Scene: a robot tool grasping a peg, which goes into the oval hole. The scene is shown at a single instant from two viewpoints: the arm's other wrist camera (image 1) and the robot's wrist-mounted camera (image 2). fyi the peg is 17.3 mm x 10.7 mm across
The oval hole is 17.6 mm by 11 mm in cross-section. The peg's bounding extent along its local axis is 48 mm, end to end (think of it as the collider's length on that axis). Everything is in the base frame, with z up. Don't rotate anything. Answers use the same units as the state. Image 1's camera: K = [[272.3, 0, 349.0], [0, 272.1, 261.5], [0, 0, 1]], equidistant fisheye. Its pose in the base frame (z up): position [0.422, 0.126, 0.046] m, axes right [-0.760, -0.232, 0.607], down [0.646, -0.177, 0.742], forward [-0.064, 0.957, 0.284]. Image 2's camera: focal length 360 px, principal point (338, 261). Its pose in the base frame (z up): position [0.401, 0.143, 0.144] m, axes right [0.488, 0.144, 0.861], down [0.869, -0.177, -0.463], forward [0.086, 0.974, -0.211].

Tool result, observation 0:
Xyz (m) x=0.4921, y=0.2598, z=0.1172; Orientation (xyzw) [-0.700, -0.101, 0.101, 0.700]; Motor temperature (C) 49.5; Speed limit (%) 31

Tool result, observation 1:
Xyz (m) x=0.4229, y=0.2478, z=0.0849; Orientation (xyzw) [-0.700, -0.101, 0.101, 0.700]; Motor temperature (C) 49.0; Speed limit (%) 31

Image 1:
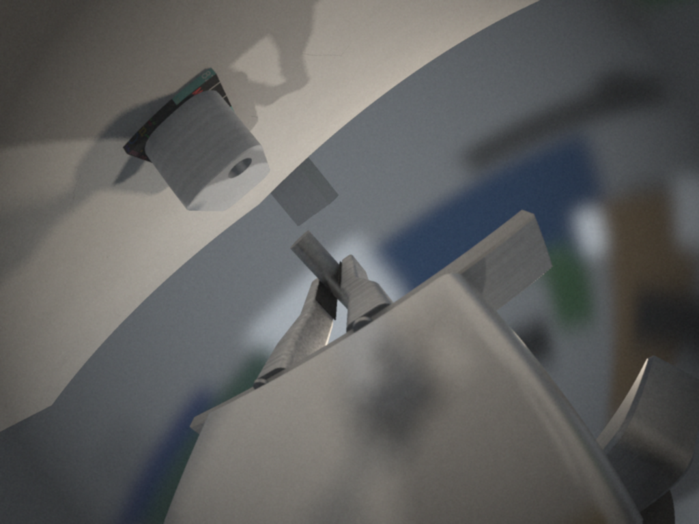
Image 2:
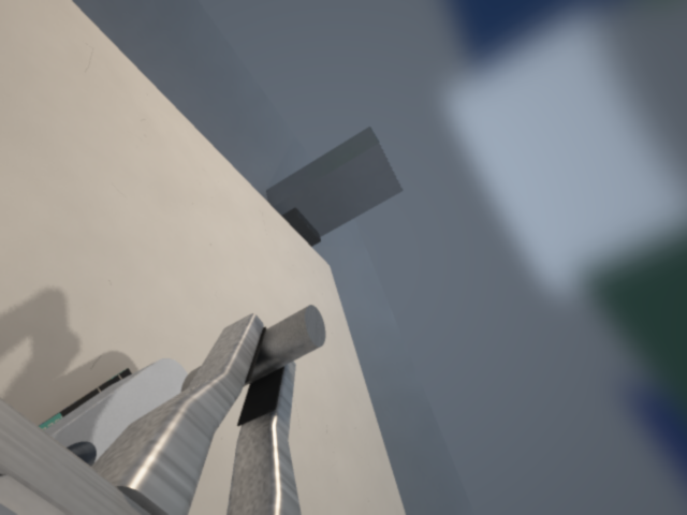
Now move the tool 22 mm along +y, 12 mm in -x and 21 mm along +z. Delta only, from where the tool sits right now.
x=-0.0120, y=0.0220, z=0.0210

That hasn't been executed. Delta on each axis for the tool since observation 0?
x=-0.0692, y=-0.0120, z=-0.0323
